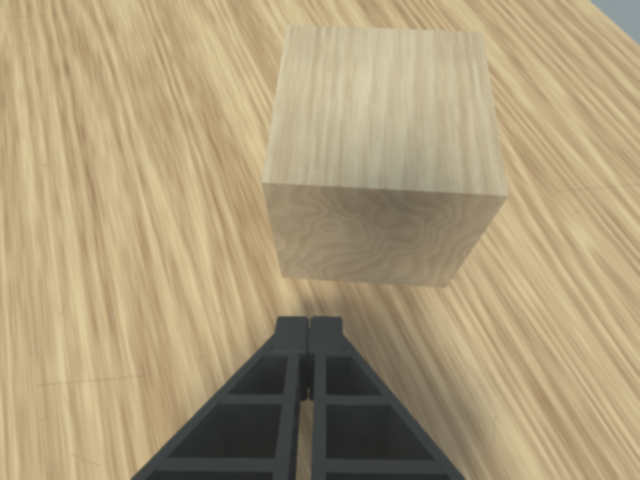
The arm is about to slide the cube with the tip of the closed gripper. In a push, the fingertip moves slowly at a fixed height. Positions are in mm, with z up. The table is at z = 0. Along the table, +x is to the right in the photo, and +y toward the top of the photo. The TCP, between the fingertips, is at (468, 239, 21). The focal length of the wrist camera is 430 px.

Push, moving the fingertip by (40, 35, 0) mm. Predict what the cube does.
It slides, and turns counterclockwise by about 20° (seen from above).

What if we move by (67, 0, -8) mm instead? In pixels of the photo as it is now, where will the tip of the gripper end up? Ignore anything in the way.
(516, 346)
